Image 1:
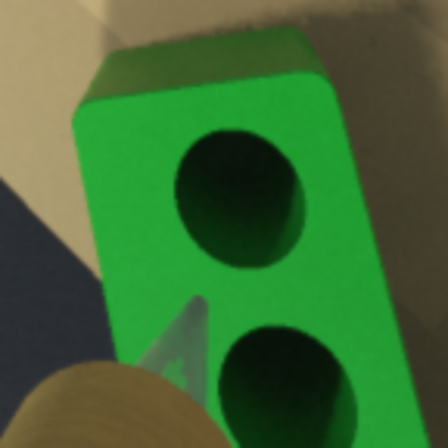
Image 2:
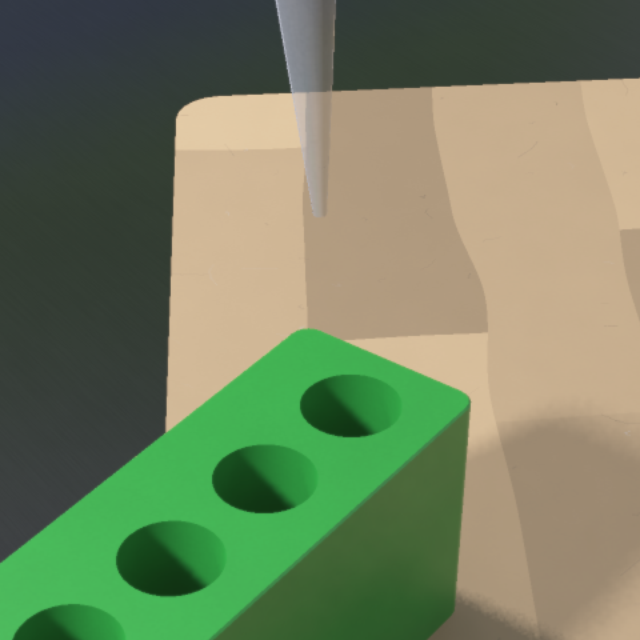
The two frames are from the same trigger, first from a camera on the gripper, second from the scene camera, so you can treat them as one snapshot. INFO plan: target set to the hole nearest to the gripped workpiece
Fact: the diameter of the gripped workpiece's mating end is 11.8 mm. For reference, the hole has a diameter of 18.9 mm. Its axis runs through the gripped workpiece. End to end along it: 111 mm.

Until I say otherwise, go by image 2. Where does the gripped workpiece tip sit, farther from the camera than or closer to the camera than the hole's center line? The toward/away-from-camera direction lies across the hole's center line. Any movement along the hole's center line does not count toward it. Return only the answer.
farther
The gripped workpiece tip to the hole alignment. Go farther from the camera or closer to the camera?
closer
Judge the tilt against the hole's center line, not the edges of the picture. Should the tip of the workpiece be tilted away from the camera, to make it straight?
Yes
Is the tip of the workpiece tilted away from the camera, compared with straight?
No
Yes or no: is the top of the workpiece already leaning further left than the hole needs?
yes
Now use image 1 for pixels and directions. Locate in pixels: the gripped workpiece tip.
(198, 306)
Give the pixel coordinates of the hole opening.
(239, 198)
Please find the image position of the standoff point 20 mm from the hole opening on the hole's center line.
(242, 235)
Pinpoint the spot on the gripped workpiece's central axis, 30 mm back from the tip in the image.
(163, 405)
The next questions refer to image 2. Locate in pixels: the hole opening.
(350, 405)
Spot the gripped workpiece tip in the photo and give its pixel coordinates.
(320, 214)
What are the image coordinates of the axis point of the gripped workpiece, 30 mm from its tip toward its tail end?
(309, 49)
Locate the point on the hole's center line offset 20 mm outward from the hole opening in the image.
(352, 317)
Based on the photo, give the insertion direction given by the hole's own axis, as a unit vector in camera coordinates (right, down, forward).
[0.08, 0.76, 0.65]
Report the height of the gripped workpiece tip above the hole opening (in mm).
40.2 mm
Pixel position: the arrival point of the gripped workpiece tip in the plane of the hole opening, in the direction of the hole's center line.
(318, 397)
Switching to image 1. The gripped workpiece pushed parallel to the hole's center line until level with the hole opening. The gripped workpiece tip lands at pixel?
(201, 215)
